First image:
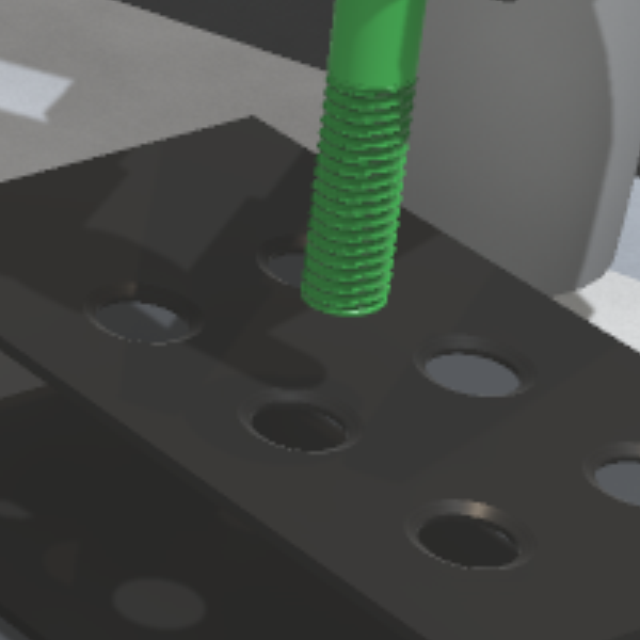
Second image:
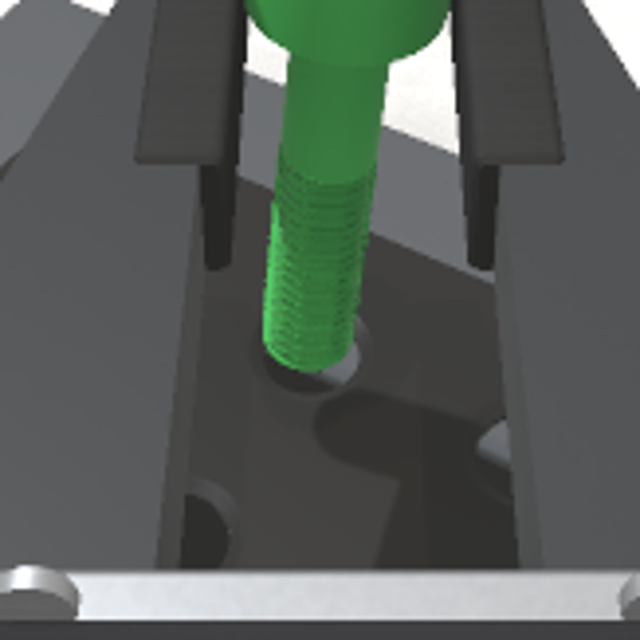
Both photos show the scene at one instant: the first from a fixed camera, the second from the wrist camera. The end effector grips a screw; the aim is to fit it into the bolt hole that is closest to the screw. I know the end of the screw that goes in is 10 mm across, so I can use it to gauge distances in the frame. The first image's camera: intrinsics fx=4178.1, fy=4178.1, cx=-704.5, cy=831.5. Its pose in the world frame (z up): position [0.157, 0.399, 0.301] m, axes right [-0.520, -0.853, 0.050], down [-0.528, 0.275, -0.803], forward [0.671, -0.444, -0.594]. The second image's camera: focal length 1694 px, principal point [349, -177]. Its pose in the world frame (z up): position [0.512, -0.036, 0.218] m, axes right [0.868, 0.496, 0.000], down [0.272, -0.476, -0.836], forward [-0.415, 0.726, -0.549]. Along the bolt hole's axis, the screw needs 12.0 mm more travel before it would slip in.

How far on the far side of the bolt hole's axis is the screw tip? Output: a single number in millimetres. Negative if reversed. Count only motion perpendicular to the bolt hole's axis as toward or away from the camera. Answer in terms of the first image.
8
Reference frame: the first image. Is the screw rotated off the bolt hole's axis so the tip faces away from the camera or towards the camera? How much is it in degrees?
towards, 1.3°
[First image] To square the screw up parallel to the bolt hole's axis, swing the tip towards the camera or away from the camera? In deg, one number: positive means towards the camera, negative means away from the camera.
-1.3
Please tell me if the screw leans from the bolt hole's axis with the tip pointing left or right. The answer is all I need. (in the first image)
right
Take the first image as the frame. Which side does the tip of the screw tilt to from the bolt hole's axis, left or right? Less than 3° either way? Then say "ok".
right
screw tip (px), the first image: [343, 298]
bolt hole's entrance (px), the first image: [300, 419]
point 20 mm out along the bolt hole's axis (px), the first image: [335, 265]
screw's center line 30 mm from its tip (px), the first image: [374, 52]
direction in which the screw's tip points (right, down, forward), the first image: [0.03, 0.83, 0.56]
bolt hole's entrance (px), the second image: [311, 349]
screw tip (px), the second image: [307, 336]
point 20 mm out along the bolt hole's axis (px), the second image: [308, 227]
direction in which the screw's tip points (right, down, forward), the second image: [-0.09, 0.83, 0.55]
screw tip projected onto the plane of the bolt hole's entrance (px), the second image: [309, 408]
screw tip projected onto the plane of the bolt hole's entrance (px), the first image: [323, 389]
